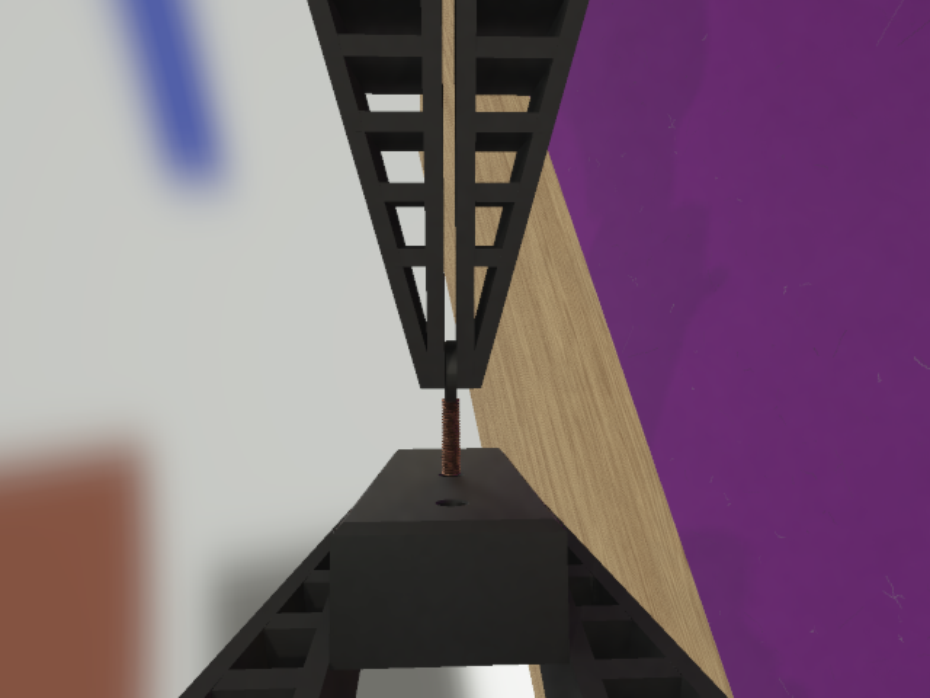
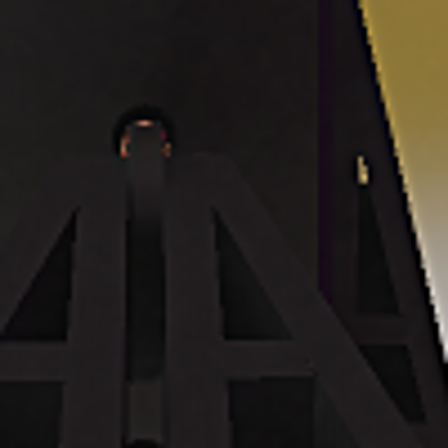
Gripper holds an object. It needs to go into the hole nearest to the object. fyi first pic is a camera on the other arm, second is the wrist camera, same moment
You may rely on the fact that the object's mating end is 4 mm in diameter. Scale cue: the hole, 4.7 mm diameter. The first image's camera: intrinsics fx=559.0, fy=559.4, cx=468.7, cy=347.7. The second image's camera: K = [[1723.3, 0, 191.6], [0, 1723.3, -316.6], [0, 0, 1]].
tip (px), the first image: (451, 473)
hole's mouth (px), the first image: (451, 474)
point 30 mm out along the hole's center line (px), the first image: (450, 332)
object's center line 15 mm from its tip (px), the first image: (450, 402)
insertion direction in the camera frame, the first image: [0.01, 1.00, -0.06]
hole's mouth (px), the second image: (144, 136)
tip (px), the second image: (145, 141)
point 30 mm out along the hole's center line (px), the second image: (144, 256)
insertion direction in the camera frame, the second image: [-0.03, 0.00, 1.00]
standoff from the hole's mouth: 0.3 mm
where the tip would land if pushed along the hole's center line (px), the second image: (145, 140)
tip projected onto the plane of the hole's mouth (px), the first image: (451, 475)

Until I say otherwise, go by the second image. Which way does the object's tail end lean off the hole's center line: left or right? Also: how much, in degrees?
0.0°

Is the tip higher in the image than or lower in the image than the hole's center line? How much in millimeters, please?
0.3 mm lower

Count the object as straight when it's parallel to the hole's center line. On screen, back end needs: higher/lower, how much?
Higher, 5.4°
